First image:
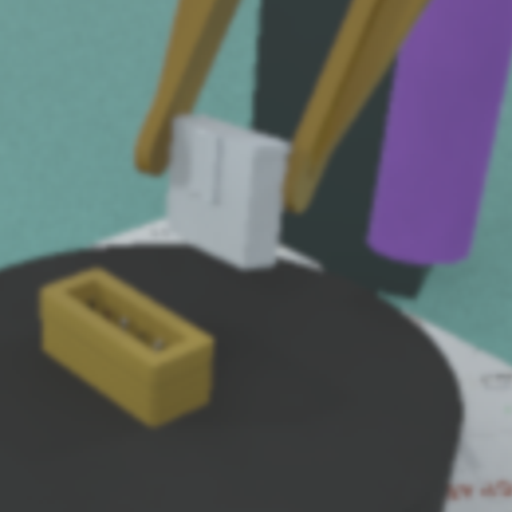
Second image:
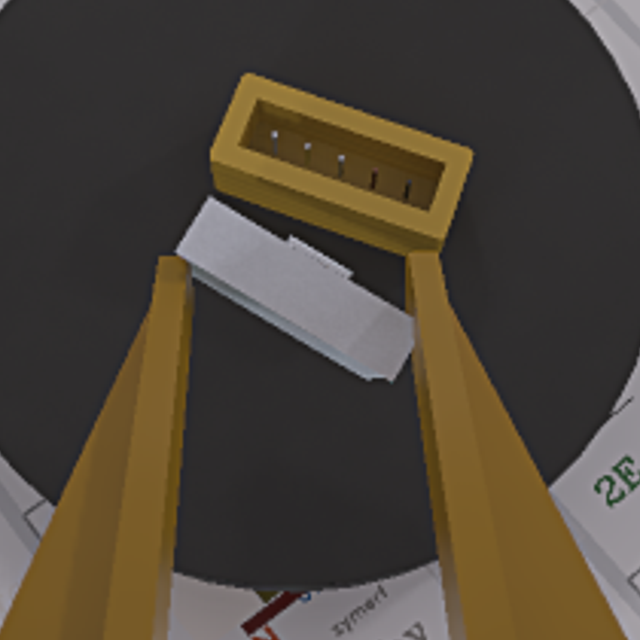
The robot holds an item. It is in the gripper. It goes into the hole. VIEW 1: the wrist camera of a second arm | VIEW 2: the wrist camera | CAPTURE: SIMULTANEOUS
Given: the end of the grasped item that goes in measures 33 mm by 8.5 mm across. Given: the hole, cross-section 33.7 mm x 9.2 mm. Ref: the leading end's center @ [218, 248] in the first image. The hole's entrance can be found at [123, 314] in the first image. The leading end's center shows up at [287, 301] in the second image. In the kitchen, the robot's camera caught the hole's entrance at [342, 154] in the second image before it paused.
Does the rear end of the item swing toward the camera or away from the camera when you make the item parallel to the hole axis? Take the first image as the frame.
Toward
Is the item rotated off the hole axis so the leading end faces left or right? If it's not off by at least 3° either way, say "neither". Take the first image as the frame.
neither
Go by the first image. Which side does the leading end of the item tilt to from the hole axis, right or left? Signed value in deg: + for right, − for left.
-1
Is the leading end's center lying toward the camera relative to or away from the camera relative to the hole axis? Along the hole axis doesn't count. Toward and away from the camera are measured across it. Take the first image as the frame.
Away
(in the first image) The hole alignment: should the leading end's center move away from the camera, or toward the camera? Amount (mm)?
19.2 mm toward
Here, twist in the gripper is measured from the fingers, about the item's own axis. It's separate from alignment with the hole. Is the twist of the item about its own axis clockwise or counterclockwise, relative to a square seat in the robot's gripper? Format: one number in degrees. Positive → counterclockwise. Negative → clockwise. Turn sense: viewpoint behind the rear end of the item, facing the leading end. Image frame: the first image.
-32
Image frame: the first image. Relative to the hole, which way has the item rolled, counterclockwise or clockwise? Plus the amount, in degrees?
10° clockwise
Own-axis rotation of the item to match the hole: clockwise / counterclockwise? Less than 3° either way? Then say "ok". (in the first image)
Counterclockwise
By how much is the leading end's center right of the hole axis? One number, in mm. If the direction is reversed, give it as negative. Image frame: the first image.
20.8
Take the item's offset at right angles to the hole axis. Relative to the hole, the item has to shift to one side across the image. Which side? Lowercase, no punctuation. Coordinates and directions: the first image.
left
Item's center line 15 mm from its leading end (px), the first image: [223, 180]
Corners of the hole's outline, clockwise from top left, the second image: [257, 98], [446, 163], [429, 212], [237, 145]
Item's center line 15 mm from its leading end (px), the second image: [295, 294]
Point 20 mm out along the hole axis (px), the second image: [346, 109]
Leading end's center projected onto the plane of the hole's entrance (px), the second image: [288, 311]
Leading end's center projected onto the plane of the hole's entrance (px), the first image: [217, 274]
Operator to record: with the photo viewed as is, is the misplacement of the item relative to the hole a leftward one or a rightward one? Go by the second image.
Leftward
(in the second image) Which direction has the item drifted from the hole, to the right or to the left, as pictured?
It has drifted to the left.
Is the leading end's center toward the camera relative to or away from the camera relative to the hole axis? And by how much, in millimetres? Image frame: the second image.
27.3 mm toward
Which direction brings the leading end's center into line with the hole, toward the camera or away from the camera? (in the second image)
Away
